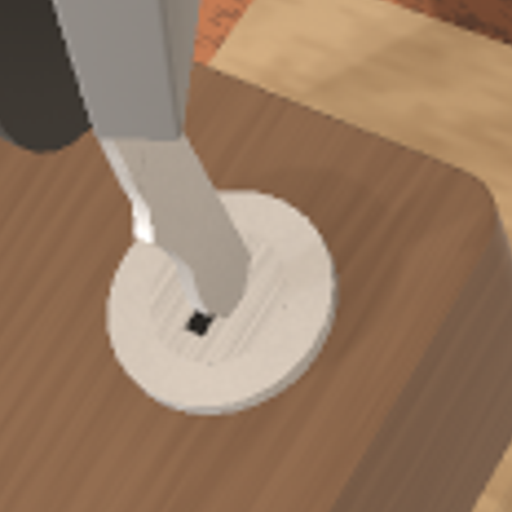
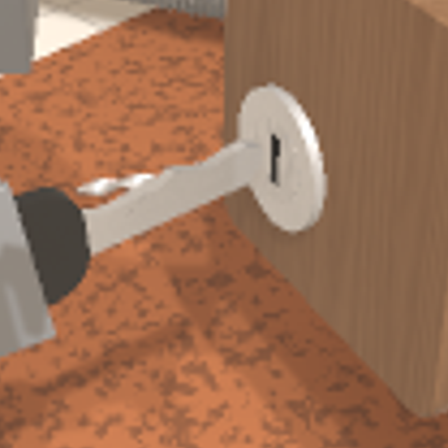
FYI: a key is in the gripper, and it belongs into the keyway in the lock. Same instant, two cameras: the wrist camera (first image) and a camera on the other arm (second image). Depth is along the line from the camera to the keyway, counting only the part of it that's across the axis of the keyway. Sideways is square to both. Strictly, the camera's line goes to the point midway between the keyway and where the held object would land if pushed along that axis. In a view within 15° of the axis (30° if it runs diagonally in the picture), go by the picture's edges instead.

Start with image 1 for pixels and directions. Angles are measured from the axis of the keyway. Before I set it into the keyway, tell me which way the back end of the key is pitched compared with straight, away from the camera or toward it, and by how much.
Away from the camera by 6.0°
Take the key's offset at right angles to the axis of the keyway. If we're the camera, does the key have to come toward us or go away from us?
away from us
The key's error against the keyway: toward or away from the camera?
Toward
